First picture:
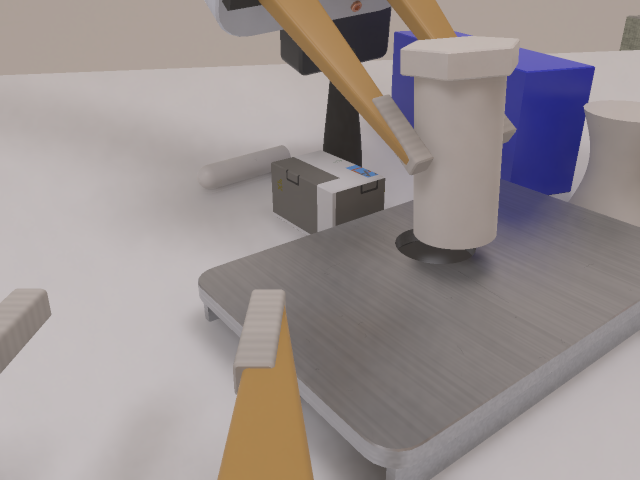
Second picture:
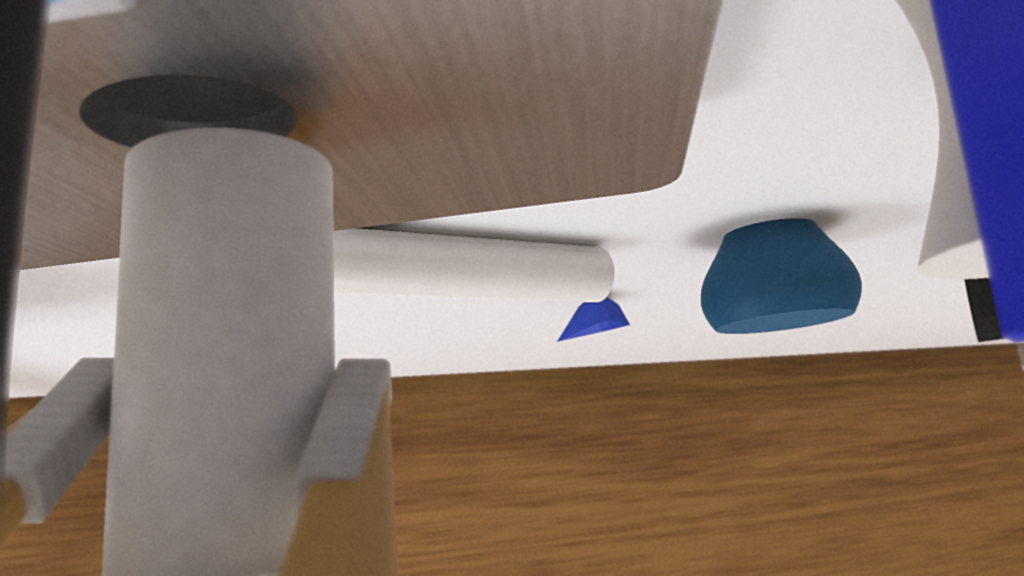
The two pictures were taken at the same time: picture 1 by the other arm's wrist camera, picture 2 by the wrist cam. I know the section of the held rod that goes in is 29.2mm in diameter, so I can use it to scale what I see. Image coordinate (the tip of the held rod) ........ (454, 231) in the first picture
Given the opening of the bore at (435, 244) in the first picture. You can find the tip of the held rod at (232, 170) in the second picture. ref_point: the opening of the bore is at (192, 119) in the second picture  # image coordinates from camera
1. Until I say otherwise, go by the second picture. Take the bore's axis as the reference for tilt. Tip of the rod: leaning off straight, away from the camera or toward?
Away
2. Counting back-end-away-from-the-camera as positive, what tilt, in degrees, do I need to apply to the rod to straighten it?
3 degrees
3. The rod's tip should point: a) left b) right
a
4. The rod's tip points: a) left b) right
b
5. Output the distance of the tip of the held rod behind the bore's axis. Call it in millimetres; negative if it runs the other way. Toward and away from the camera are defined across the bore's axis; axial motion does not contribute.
3.7
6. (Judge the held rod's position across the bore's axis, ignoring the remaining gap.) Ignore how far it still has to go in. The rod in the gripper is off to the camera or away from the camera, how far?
Away from the camera, 3.7 mm.
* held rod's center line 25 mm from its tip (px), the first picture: (456, 165)
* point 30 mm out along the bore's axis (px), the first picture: (442, 167)
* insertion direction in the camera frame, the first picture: [0.01, 0.89, 0.45]
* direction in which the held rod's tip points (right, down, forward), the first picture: [0.06, 0.91, 0.42]
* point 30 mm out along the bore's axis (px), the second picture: (196, 324)
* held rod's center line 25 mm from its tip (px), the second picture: (228, 336)
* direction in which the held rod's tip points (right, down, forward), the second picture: [-0.06, -0.96, 0.27]
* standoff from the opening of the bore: 6.4 mm
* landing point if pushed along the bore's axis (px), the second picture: (230, 130)
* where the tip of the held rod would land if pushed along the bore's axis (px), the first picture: (452, 247)
